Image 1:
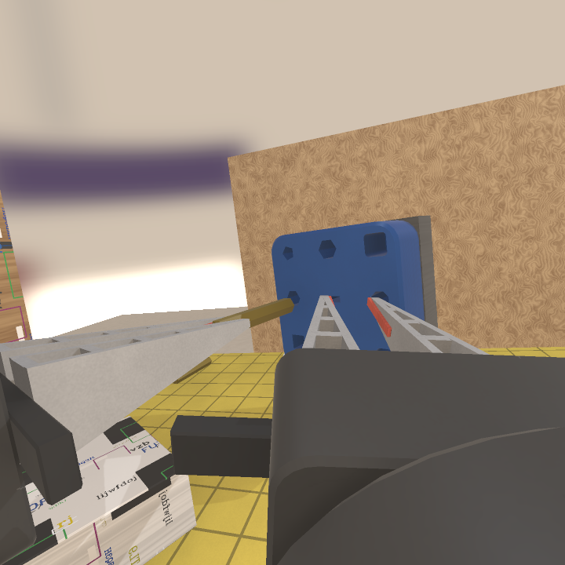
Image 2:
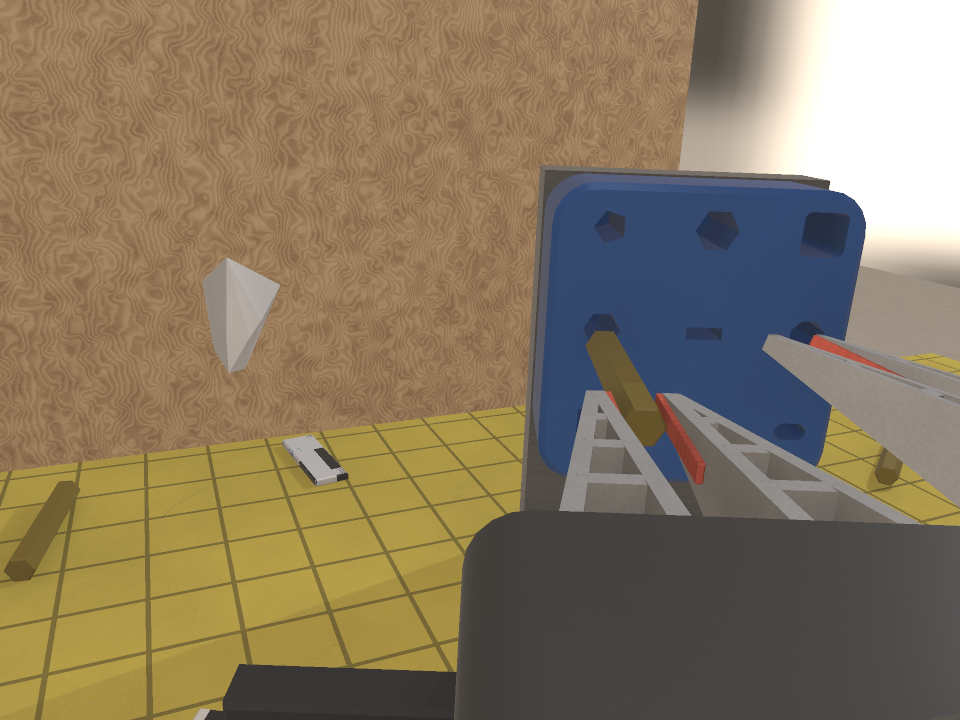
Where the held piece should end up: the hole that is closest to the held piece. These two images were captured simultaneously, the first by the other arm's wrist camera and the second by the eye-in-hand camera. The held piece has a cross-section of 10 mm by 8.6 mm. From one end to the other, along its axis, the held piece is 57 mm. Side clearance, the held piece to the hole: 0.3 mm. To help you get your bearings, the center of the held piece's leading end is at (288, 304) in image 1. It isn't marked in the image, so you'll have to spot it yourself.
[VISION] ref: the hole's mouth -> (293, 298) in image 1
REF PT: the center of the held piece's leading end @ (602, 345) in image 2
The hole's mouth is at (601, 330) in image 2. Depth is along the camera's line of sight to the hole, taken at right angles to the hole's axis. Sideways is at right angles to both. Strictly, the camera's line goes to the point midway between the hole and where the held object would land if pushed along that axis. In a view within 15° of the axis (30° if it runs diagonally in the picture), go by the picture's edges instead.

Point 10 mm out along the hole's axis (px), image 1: (283, 301)
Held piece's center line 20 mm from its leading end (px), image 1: (267, 312)
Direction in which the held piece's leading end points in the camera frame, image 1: [0.64, -0.17, 0.75]
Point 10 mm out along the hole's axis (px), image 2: (606, 340)
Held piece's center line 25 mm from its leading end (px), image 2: (617, 375)
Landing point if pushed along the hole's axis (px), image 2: (600, 340)
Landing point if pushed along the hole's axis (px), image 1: (293, 303)
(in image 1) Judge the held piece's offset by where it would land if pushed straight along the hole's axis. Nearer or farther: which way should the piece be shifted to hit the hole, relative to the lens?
Nearer
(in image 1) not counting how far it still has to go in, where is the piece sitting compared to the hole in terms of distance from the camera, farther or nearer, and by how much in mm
farther, 0.9 mm
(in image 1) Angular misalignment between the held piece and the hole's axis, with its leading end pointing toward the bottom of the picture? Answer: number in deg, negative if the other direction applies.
0
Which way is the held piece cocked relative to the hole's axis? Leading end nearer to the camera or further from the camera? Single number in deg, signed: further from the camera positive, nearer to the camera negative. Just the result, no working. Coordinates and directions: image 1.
0
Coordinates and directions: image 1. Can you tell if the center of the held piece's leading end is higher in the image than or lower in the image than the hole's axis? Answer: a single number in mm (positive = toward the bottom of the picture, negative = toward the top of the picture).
2.8
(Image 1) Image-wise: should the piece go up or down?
Up
